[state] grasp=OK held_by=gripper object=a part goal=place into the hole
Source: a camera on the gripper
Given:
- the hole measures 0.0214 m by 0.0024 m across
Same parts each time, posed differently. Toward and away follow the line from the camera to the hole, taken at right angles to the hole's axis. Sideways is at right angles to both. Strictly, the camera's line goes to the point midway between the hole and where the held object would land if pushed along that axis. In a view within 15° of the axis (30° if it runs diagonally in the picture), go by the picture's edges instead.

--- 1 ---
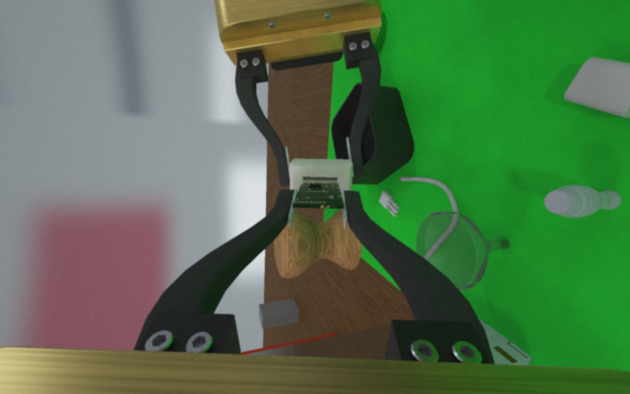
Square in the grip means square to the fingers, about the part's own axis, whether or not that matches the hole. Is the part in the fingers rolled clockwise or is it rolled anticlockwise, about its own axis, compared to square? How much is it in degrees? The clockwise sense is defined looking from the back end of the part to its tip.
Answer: 0 degrees
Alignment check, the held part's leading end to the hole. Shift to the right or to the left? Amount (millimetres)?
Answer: 0.0 mm
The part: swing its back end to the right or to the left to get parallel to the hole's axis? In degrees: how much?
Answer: 0 degrees
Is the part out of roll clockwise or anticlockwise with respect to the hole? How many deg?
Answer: 0 degrees
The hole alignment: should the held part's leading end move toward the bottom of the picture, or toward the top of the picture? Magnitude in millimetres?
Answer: 0.0 mm
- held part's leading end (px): (320, 183)
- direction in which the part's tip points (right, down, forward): [0.03, -0.24, 0.97]

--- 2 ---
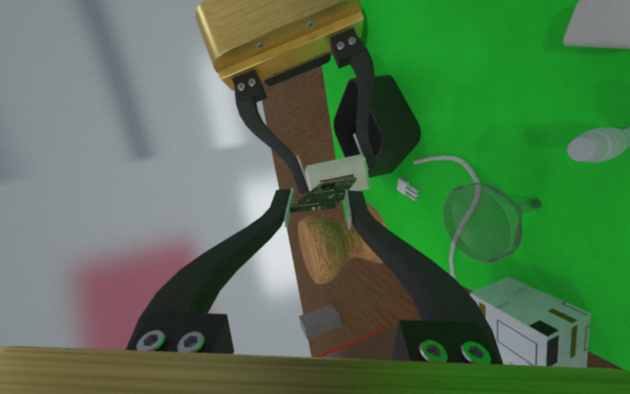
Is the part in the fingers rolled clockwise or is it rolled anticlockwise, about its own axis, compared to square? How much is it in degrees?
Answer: 13 degrees anticlockwise
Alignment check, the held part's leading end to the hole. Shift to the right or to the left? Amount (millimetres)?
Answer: 0.0 mm
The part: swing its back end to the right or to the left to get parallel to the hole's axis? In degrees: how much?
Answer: 17 degrees right
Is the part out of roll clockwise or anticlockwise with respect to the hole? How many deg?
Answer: 0 degrees
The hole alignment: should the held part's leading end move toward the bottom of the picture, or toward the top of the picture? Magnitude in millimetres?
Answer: 2.2 mm down
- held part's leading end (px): (338, 180)
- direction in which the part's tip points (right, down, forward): [0.32, -0.29, 0.90]

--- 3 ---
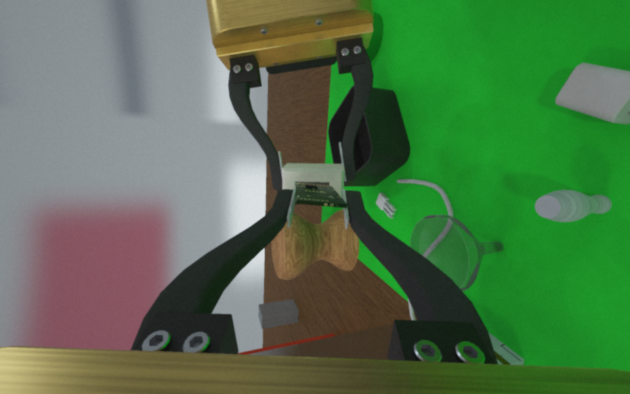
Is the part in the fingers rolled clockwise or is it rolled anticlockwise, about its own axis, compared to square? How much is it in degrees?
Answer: 5 degrees clockwise
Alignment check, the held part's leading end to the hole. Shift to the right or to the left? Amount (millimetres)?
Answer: 1.3 mm left
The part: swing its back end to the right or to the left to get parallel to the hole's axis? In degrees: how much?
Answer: 6 degrees left
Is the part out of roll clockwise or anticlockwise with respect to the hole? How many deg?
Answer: 5 degrees clockwise
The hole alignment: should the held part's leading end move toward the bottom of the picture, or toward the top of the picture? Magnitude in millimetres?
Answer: 1.9 mm down
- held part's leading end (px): (313, 185)
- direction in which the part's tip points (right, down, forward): [-0.07, -0.19, 0.98]

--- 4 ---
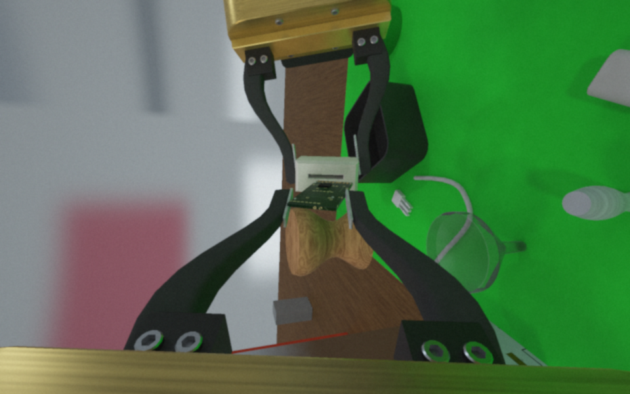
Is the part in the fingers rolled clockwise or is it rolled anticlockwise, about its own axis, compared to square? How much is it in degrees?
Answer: 0 degrees
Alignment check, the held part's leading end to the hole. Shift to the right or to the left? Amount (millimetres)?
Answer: 5.6 mm left
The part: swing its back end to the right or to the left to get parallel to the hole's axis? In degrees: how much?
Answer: 10 degrees right
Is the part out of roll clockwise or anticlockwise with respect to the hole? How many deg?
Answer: 0 degrees
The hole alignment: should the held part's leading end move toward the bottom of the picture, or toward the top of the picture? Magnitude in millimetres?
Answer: 1.0 mm up
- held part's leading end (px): (334, 182)
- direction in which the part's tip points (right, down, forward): [0.26, -0.25, 0.93]

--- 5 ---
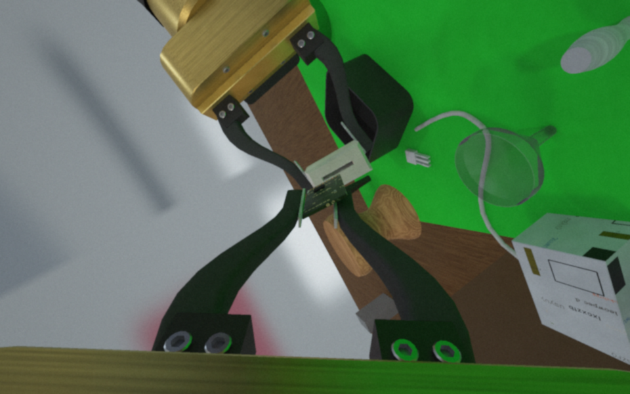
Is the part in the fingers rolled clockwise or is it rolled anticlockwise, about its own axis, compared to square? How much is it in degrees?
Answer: 29 degrees anticlockwise
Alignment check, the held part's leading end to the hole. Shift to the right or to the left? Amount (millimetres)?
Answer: 8.5 mm right
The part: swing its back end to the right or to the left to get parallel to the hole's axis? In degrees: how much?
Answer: 0 degrees
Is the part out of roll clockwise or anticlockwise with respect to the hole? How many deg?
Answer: 1 degree clockwise
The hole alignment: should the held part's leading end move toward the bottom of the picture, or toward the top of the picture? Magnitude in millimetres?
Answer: 4.4 mm up
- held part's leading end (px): (324, 183)
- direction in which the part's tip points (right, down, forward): [0.03, -0.24, 0.97]

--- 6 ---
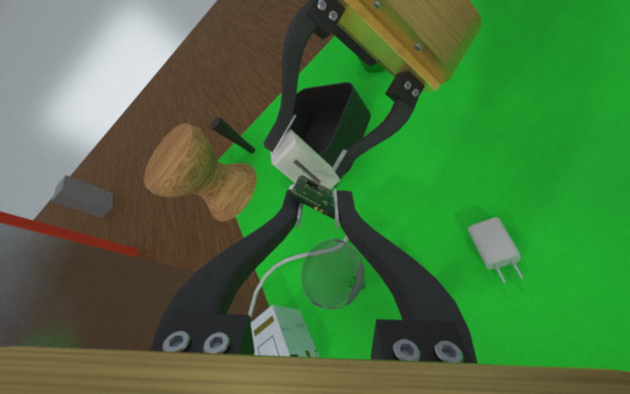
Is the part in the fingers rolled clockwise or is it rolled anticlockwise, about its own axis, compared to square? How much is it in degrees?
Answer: 27 degrees clockwise
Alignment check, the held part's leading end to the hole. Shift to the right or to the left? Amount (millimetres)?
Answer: 1.7 mm left
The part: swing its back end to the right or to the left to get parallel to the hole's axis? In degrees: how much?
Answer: 6 degrees right
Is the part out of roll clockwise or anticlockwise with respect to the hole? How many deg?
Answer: 16 degrees anticlockwise
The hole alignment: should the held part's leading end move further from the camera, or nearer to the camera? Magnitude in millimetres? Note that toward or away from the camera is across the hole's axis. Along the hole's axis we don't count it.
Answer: 4.2 mm nearer
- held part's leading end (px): (315, 183)
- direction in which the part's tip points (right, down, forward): [0.03, -0.24, 0.97]

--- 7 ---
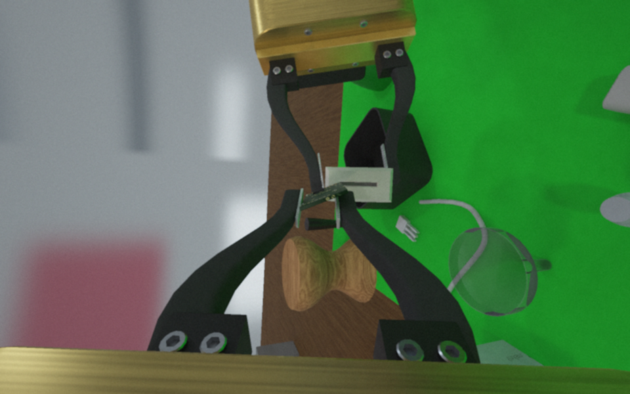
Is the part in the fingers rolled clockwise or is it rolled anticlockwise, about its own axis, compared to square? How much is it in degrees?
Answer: 22 degrees anticlockwise
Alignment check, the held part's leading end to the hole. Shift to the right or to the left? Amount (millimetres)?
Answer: 20.0 mm right
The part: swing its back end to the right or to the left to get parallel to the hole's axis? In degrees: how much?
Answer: 0 degrees
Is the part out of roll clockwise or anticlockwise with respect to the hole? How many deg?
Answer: 22 degrees anticlockwise
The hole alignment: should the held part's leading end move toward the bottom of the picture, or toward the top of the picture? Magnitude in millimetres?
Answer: 3.0 mm up
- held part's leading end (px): (323, 189)
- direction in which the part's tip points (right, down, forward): [0.03, -0.11, 0.99]

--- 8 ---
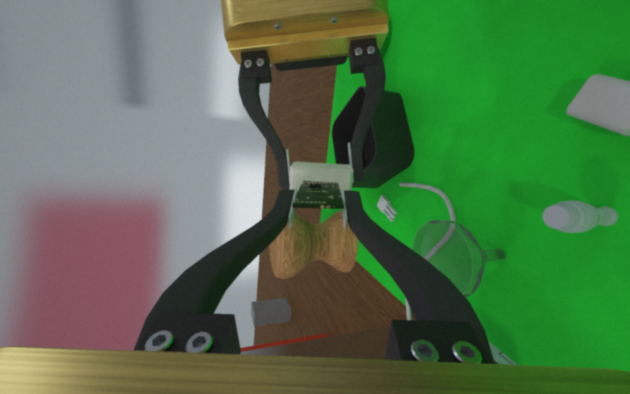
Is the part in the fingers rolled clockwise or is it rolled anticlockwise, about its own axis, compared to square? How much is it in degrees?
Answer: 0 degrees
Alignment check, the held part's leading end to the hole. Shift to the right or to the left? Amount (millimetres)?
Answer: 0.0 mm
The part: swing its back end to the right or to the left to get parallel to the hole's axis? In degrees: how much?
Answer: 0 degrees
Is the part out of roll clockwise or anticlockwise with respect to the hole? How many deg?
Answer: 2 degrees anticlockwise
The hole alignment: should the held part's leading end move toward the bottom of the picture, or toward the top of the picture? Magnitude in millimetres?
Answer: 2.6 mm down
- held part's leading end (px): (320, 183)
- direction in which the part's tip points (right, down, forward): [0.03, -0.24, 0.97]
